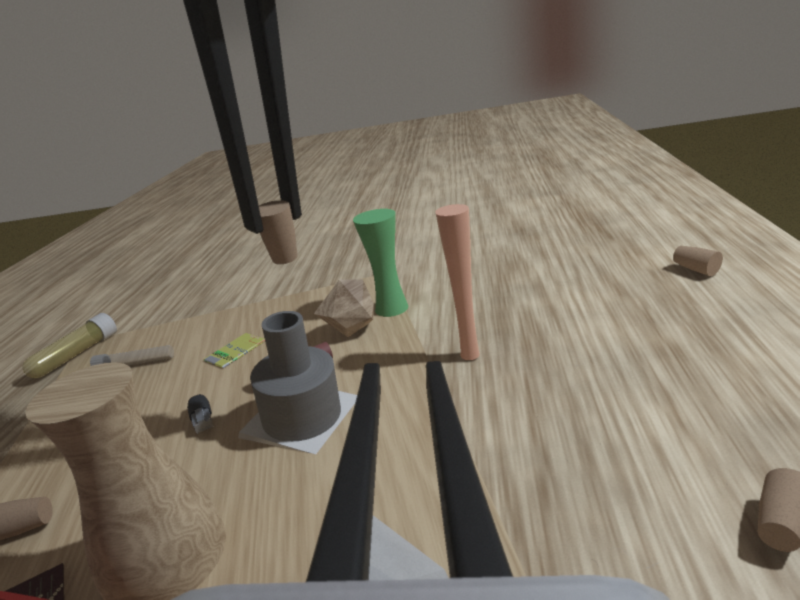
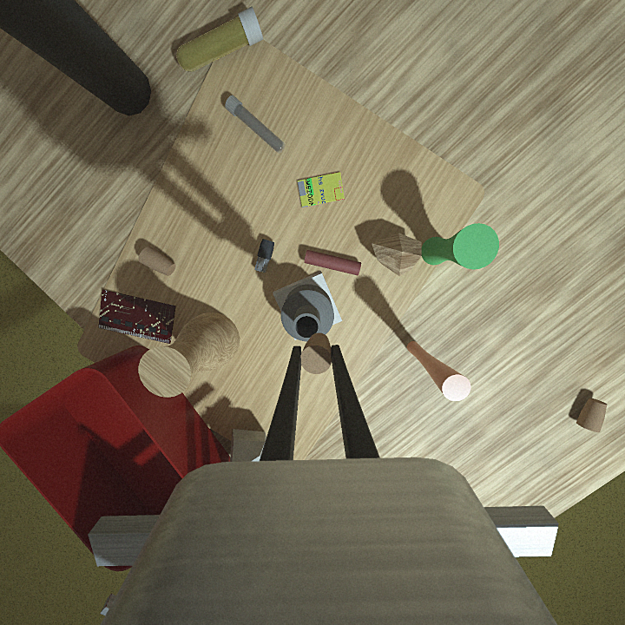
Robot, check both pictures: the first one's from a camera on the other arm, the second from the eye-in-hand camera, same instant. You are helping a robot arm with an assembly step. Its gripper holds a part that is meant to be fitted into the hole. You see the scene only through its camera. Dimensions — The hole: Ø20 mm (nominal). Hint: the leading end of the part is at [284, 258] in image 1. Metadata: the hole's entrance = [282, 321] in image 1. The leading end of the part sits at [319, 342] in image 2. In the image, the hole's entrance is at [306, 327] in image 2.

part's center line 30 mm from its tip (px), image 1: [271, 211]
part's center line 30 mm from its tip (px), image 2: [316, 358]
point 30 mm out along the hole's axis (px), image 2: [306, 338]
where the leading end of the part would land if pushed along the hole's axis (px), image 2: [318, 326]
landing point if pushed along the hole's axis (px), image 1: [295, 314]
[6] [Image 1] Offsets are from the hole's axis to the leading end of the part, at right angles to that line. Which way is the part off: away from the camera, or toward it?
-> away
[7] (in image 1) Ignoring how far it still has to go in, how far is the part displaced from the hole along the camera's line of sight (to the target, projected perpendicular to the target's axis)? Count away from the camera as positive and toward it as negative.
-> +4.7 mm
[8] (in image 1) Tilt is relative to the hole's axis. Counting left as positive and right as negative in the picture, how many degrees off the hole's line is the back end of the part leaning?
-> 4°
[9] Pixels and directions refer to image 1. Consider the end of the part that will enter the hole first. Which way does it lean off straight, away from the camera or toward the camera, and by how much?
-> Away from the camera, 3°
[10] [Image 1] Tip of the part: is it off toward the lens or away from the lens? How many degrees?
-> Away from the lens, 3°
